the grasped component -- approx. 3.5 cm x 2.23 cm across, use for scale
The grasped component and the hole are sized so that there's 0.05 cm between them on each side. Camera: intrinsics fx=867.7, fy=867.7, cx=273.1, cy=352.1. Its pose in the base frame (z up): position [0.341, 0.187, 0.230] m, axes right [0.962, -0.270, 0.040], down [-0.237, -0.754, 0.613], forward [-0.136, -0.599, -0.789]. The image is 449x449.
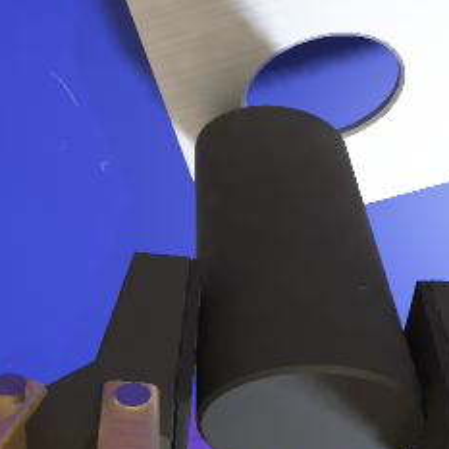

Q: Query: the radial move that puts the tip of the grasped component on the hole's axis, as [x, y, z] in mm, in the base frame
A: [14.6, 7.5, 0.0]
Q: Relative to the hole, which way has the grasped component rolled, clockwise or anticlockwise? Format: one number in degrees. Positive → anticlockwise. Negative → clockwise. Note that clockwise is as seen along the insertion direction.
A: -23
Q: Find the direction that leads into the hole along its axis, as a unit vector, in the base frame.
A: [0.00, 0.00, -1.00]
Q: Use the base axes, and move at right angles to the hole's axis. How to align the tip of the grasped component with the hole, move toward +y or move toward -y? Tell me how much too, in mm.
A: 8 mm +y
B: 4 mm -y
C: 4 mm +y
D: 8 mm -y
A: A
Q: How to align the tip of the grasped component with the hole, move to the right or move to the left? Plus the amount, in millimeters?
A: right, 14 mm
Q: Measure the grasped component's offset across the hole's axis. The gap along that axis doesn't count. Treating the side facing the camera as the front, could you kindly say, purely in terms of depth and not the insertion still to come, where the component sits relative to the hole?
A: Behind it
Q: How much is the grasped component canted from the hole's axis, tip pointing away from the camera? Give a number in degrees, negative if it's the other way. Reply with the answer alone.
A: -1
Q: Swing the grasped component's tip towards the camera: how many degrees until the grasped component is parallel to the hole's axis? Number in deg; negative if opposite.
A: -1
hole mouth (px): (323, 91)
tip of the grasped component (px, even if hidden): (271, 150)
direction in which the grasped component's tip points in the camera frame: [-0.07, -0.63, 0.78]
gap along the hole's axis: 7 mm
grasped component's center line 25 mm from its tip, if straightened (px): (276, 202)
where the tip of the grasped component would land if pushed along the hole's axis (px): (270, 138)
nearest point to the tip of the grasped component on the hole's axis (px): (325, 102)
